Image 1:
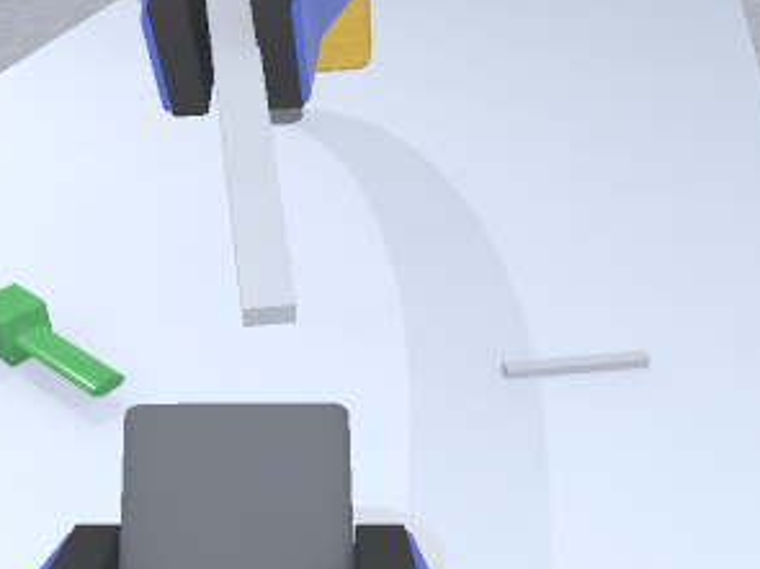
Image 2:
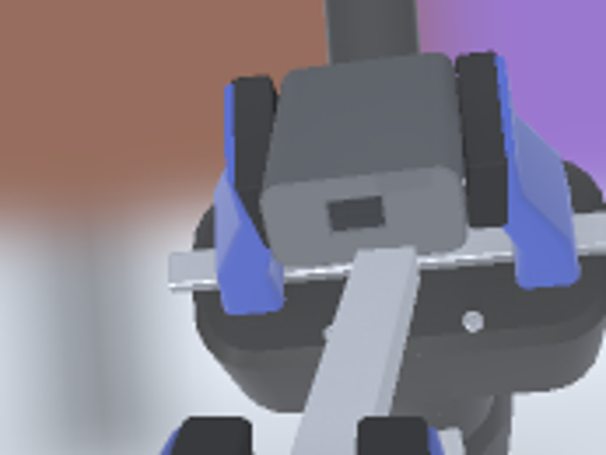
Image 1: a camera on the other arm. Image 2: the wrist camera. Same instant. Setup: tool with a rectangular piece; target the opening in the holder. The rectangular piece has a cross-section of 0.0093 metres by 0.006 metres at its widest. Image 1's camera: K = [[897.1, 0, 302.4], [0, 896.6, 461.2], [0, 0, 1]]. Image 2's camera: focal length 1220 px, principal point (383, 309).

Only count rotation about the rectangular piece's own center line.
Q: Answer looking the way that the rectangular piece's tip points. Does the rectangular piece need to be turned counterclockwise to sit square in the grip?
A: No
